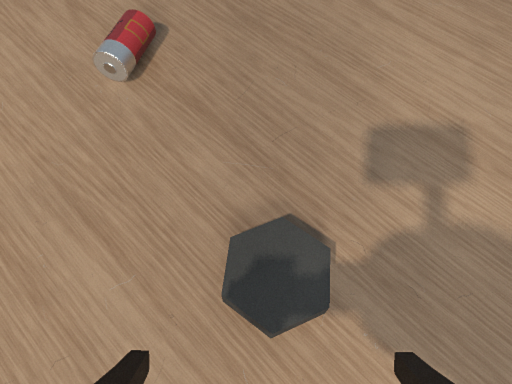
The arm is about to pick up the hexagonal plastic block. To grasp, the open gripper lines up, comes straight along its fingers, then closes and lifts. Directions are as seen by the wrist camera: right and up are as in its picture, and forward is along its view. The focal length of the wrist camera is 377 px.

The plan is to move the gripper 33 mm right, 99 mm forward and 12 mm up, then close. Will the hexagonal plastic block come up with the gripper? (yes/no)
no

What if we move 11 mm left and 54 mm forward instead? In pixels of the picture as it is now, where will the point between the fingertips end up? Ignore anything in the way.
(247, 316)

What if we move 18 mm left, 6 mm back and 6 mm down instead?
(226, 382)
